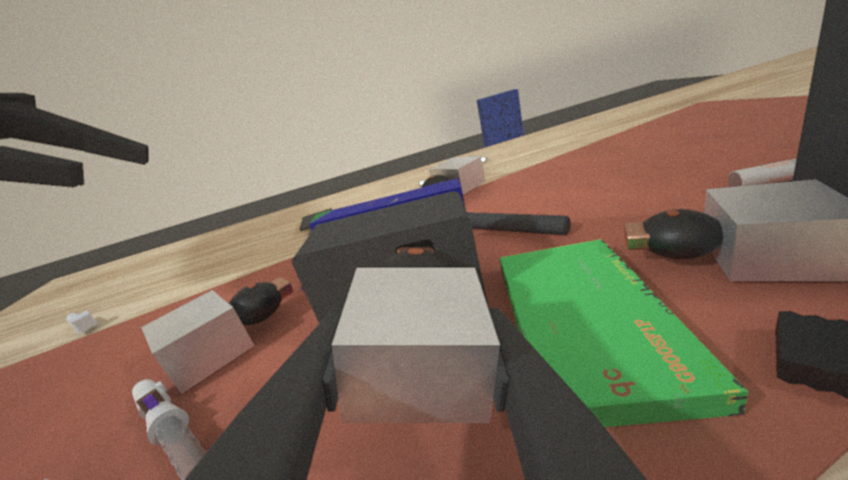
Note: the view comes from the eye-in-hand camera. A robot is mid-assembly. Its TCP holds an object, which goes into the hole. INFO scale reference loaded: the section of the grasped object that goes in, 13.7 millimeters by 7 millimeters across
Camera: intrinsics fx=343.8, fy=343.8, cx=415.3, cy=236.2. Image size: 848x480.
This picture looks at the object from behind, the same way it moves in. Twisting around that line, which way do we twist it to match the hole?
Counterclockwise.
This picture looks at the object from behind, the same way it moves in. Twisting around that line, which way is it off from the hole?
Clockwise.
